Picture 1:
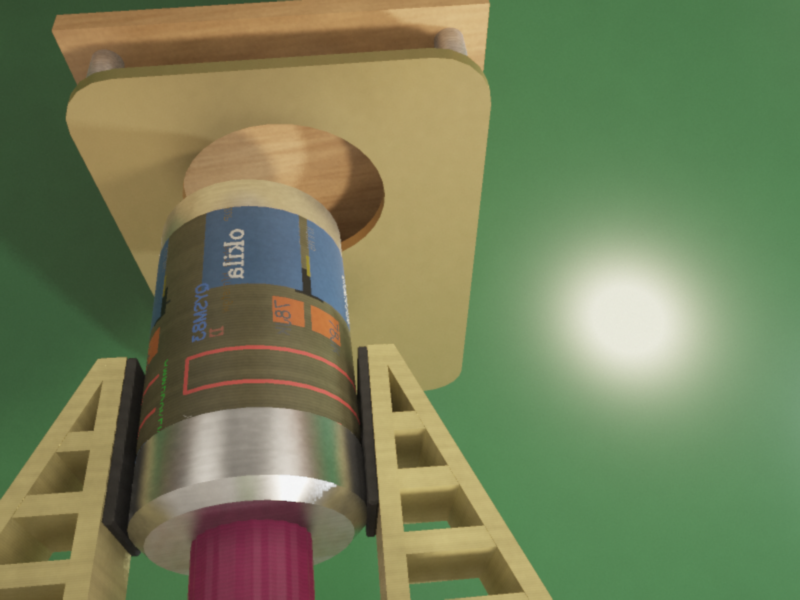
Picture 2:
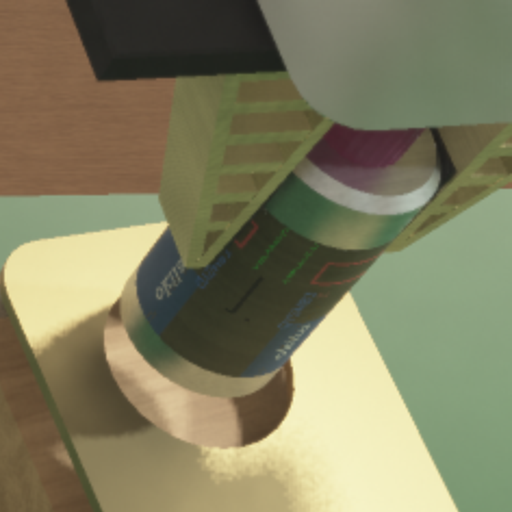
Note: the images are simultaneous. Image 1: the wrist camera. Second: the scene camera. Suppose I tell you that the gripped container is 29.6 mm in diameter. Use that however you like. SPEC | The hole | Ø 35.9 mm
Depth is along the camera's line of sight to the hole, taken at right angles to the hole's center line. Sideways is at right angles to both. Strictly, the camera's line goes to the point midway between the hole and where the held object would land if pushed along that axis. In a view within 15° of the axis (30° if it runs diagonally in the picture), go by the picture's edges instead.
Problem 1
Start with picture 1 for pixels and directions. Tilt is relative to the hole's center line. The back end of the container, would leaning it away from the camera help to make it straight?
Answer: Yes
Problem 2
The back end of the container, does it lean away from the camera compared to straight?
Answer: No
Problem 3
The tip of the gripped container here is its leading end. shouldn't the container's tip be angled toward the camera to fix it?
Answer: yes
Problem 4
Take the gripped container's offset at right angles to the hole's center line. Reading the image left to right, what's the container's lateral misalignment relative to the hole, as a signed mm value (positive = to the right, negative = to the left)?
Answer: -6 mm
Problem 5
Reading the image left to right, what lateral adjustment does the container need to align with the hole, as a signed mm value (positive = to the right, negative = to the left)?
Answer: +6 mm
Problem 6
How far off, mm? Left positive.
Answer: 6 mm
